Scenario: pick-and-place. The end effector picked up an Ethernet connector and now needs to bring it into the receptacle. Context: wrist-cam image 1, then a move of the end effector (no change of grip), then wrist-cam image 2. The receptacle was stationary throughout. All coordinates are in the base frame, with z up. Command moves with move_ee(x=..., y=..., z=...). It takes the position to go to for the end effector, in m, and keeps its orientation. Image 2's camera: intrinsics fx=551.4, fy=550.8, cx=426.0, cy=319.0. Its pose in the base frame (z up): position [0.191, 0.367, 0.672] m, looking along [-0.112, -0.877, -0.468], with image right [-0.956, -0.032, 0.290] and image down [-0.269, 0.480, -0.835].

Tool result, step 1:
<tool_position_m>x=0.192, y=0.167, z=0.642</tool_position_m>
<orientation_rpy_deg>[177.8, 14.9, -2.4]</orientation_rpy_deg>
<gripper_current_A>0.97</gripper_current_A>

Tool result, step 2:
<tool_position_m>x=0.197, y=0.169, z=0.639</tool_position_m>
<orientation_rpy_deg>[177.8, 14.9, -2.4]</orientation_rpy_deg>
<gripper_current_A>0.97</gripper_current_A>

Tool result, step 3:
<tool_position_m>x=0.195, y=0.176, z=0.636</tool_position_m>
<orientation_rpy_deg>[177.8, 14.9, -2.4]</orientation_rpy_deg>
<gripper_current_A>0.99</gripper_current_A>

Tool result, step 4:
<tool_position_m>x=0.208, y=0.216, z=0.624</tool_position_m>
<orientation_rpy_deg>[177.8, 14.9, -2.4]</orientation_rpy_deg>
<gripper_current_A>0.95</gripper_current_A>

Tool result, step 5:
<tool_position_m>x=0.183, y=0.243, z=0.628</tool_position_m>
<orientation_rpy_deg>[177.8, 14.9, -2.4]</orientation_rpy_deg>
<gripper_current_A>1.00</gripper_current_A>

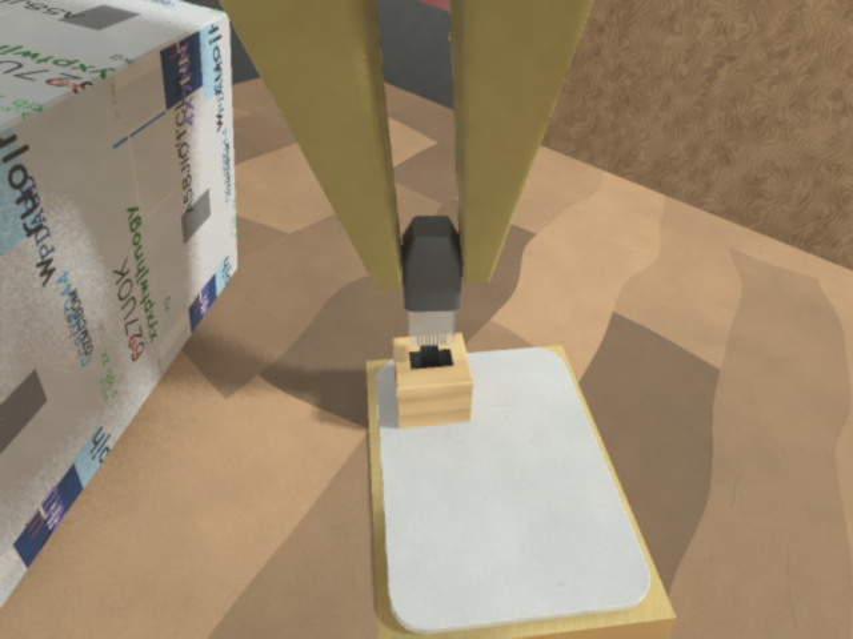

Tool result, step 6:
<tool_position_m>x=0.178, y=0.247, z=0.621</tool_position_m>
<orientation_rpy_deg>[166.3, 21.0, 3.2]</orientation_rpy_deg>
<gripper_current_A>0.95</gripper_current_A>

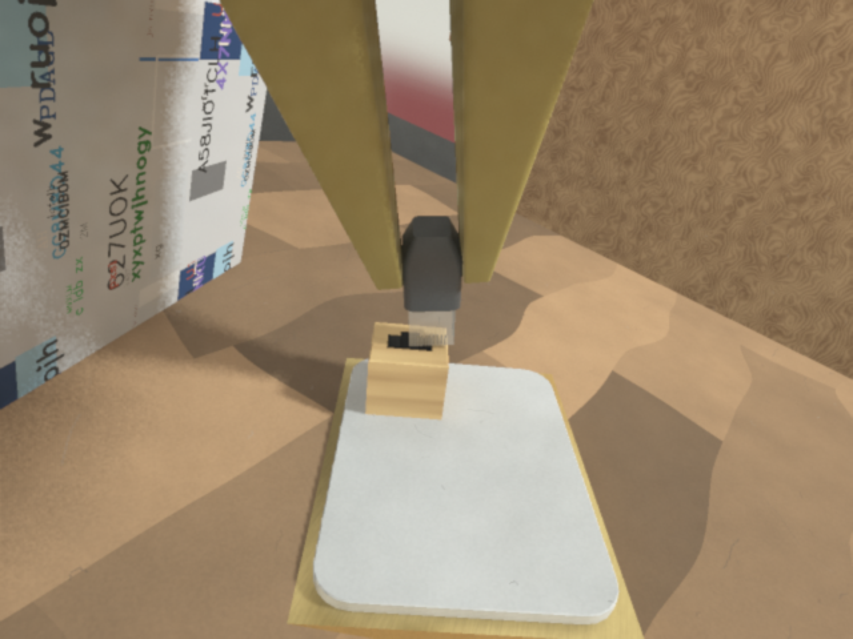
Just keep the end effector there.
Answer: move_ee(x=0.178, y=0.247, z=0.621)
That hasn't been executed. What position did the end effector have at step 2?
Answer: x=0.197, y=0.169, z=0.639
